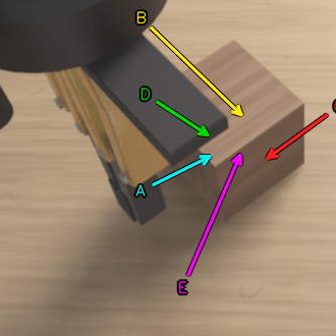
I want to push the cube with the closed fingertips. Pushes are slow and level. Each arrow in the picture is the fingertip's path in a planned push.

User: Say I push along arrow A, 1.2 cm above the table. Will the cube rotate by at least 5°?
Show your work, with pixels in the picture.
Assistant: The push goes from (153, 184) to (209, 156).
In the picture, it goes mostly right.
The center of mass is at (229, 131). Projected to the push's height, it's at (232, 145).
The push's line passes through the center of mass.
Pushing right, through the center of mass, slides it with almost no turn.
Answer: No
